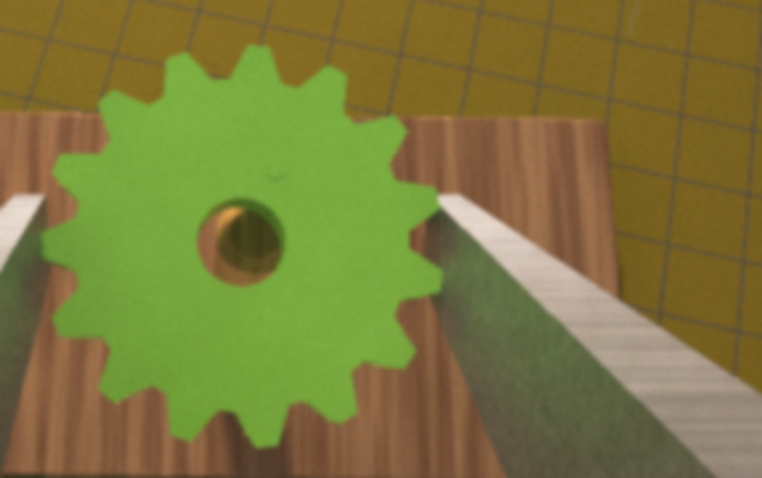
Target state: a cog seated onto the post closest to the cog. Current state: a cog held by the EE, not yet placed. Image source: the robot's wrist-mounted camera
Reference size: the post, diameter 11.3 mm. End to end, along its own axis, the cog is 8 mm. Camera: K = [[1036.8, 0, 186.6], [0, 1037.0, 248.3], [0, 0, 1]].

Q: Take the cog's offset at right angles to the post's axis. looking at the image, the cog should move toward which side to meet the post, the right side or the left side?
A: the right side

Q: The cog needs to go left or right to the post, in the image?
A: Right

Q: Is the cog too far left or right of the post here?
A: left

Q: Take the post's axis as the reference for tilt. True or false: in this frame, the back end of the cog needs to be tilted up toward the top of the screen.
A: True

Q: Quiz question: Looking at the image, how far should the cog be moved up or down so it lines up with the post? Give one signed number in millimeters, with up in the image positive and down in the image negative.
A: +3 mm

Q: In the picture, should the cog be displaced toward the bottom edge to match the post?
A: No
